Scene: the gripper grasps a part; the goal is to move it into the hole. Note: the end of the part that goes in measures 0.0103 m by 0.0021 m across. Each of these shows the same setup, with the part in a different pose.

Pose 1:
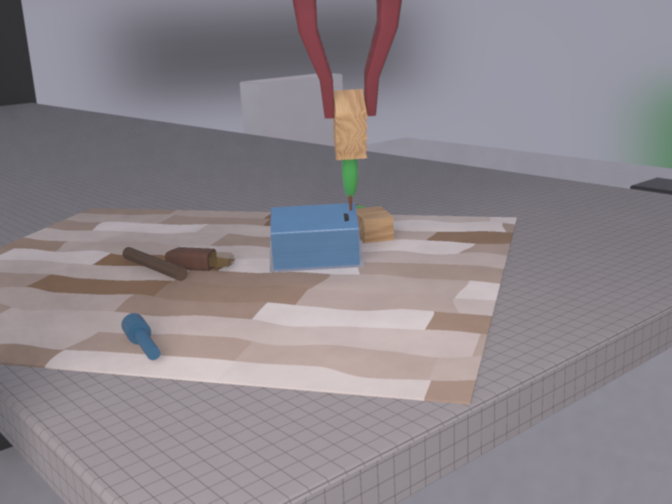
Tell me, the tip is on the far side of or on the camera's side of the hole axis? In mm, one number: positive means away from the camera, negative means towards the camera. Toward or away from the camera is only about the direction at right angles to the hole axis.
-1.3
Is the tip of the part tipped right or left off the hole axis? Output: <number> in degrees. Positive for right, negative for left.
-1
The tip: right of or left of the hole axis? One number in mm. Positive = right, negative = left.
+3.0
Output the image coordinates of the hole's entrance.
(346, 217)
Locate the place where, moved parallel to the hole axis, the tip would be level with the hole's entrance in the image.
(350, 218)

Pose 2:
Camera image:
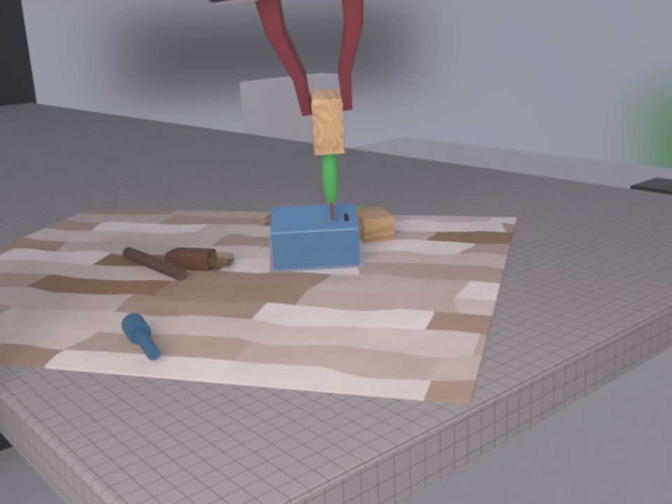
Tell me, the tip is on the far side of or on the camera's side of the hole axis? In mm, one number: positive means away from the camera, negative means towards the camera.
-7.6
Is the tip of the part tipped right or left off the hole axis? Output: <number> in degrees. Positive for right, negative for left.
+1
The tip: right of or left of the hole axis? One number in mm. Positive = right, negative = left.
-10.1
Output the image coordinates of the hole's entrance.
(346, 217)
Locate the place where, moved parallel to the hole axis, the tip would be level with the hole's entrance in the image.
(332, 223)

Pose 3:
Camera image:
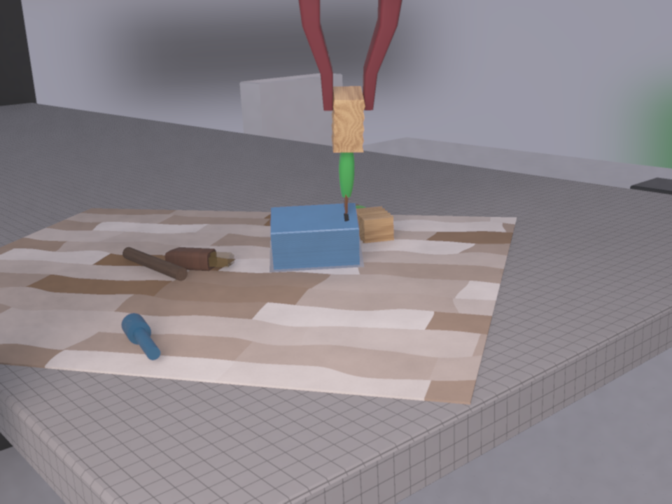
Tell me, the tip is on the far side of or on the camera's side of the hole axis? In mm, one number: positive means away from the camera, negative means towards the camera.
+3.4
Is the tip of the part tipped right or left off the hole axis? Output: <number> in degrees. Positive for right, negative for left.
-2
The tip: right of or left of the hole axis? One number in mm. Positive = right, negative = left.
-0.2
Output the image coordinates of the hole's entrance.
(346, 217)
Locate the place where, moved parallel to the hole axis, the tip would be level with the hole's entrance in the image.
(346, 214)

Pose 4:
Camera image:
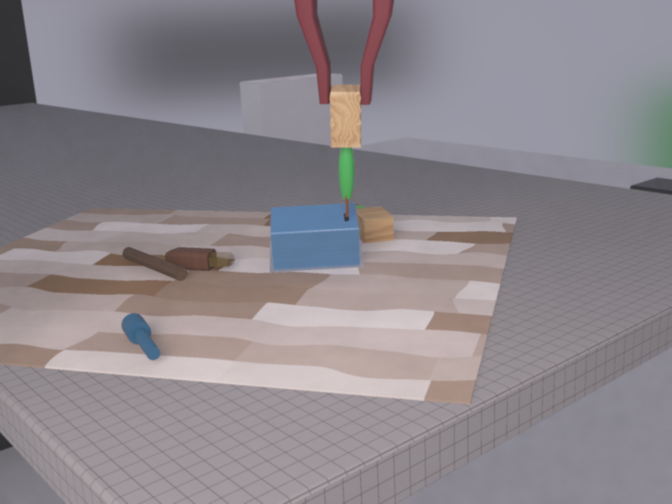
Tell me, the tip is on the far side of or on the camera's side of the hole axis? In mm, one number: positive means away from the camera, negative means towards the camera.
-6.0
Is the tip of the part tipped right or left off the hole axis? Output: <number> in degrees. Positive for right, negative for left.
-1
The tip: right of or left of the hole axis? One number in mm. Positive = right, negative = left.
+0.6
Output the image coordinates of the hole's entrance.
(346, 217)
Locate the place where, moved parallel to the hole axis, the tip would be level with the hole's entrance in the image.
(347, 221)

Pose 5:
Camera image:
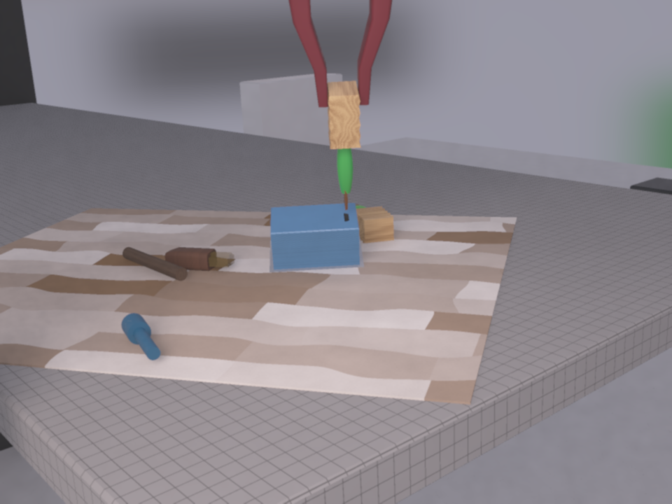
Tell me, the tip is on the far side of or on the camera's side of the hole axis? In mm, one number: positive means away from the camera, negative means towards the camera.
0.0
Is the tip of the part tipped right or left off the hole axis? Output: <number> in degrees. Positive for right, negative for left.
0
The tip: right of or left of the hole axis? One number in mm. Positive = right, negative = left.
0.0
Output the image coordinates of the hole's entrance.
(346, 217)
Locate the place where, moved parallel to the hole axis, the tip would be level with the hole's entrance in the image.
(346, 217)

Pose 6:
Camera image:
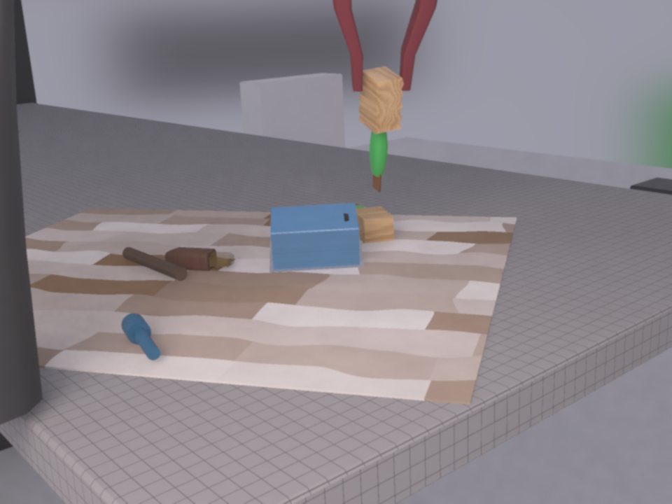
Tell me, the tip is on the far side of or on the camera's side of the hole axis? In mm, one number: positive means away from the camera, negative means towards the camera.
+26.9
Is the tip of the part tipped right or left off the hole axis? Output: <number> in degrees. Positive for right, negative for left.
-2
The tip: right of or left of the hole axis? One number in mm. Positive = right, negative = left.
+22.3
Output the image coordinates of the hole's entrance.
(346, 217)
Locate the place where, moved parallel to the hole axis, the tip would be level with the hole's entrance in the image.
(377, 197)

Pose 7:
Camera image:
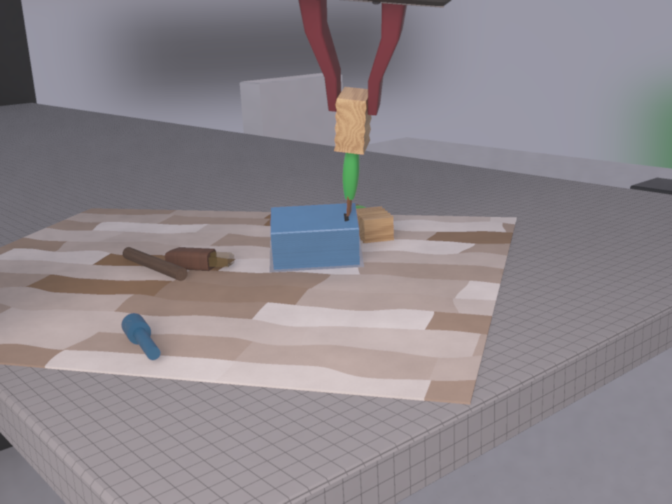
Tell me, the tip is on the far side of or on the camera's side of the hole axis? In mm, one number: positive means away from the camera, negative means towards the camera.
+1.5
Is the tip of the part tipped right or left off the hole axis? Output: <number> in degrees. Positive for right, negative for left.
-4
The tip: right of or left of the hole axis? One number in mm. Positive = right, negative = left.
+2.0
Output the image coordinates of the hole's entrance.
(346, 217)
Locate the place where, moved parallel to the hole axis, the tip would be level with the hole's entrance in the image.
(349, 216)

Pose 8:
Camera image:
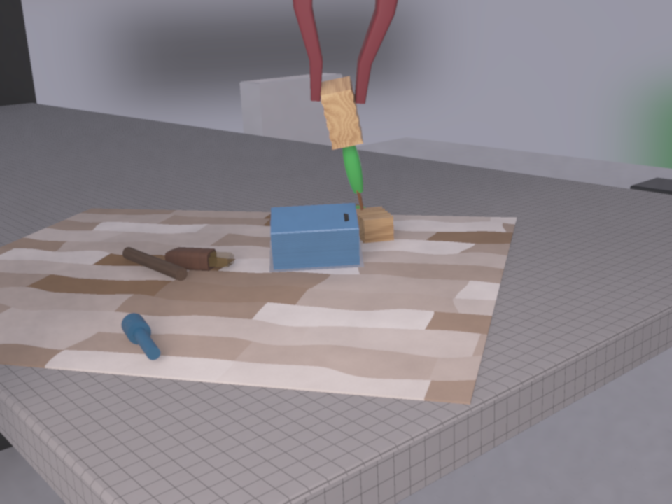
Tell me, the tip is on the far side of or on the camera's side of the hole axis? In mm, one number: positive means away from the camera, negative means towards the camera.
-15.5
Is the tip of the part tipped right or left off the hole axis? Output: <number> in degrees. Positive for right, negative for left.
+10
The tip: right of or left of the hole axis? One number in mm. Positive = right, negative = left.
+10.9
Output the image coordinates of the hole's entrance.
(346, 217)
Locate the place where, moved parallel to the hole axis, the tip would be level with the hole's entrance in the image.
(362, 228)
